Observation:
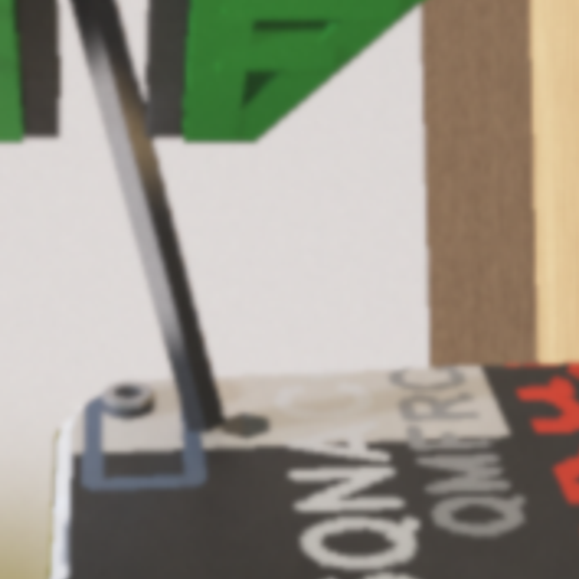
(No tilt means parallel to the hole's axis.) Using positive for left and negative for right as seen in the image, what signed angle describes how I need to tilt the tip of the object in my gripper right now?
10.8°
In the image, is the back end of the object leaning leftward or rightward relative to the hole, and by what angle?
Leftward, 10.8°
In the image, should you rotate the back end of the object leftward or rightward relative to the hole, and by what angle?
Rightward, 10.8°
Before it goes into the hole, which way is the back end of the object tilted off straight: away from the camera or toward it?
The back end is tilted 9.1° toward the camera.
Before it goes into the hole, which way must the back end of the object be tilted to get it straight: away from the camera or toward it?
The back end must be tilted 9.1° away from the camera.
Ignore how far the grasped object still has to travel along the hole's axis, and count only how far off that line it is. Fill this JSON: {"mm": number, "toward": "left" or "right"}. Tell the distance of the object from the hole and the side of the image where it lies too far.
{"mm": 2.9, "toward": "left"}
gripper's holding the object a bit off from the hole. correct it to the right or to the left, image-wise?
to the right
